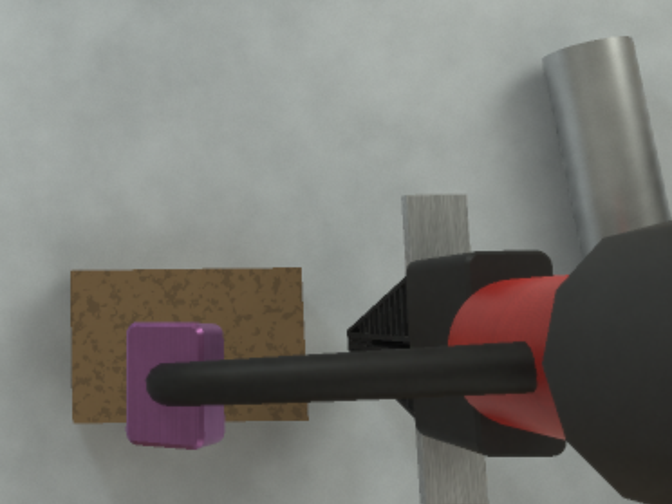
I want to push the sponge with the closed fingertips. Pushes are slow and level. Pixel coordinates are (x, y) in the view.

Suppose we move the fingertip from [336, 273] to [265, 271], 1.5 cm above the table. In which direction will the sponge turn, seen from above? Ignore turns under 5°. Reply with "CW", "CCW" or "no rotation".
CCW
